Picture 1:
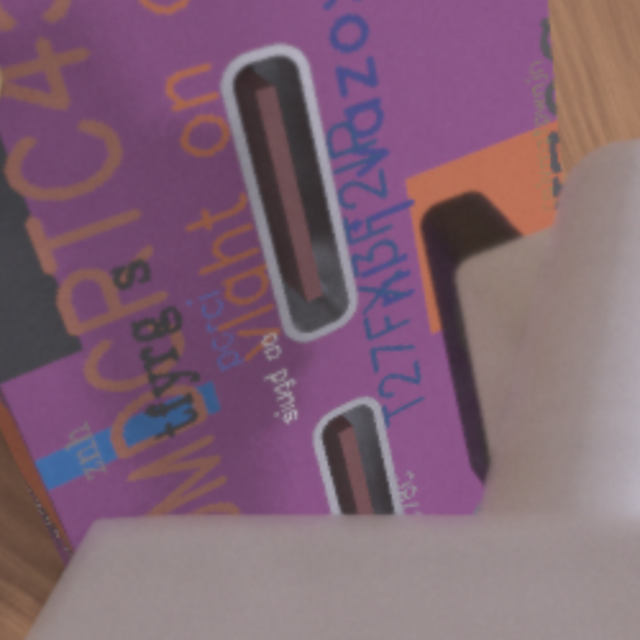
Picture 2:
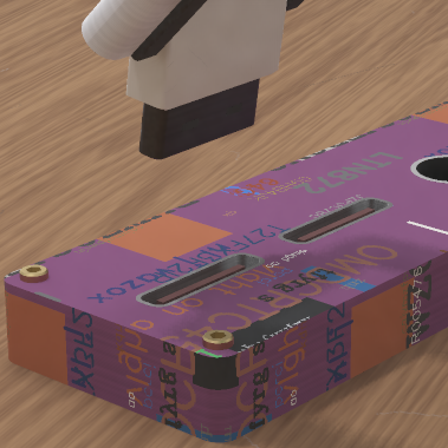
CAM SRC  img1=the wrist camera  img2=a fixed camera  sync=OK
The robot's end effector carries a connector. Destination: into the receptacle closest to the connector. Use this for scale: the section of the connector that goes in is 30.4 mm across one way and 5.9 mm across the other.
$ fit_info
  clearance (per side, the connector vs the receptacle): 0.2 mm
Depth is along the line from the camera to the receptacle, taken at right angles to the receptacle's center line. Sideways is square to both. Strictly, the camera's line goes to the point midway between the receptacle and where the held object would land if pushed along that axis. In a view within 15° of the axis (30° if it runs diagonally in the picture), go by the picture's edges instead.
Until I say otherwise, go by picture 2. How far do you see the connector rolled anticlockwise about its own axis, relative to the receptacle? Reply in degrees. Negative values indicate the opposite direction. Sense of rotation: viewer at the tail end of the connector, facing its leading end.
3
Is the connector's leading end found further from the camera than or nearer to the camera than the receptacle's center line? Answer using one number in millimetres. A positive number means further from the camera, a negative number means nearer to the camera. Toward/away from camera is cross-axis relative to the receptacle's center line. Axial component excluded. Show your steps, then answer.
Picture 2: leading end at [197, 137], receptacle at [201, 279]
Picture 1: leading end at [477, 341], receptacle at [295, 203]
Let g be the gap along the axis, d the offset away from picture 2's camera, and s the offset to the right in picture 2
s ≈ -0.4 mm
In picture 2 it looks 27.5 mm out along the axis: 0.92 g + 0.39 d = 27.5
In picture 1 it looks 18.6 mm out along the axis: 0.59 g + 0.79 d + 0.16 s = 18.6
Solving: g = 29.1 mm, d = 1.9 mm
So: 1.9
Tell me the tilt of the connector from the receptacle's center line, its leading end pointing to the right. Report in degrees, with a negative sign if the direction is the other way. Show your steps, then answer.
Leading end at [197, 137]
20 mm back along its center line: [208, 40]
If it were straight, that would be at [196, 37]
The difference has a component of 12.3 px to the right
At about 5.28 px/mm, that's 12.3 / 5.28 = 2.3 mm
Its tail end leans asin(2.3 / 20) = 7° that way, so its leading end points to the left
So: -7
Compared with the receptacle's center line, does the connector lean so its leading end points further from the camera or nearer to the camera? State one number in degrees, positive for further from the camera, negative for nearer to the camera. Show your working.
If it were straight, the connector would be seen about 71° from end-on
It's seen about 67° from end-on
Its tail end leans 71 - 67 = 4° nearer to the camera, so its leading end points further from the camera
So: 4
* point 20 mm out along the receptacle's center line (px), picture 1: [403, 292]
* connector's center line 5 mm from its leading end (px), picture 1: [504, 374]
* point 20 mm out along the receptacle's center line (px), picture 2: [200, 184]
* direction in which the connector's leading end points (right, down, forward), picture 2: [-0.11, 0.89, 0.45]
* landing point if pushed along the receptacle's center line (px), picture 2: [199, 275]
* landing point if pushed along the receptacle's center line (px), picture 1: [313, 207]
